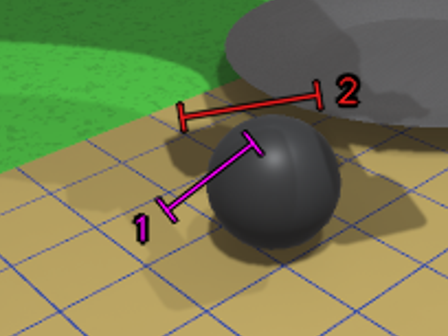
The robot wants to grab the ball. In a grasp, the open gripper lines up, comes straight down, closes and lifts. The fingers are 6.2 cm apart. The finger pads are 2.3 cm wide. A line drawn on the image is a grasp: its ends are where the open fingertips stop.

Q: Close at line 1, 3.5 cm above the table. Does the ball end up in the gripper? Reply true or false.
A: false
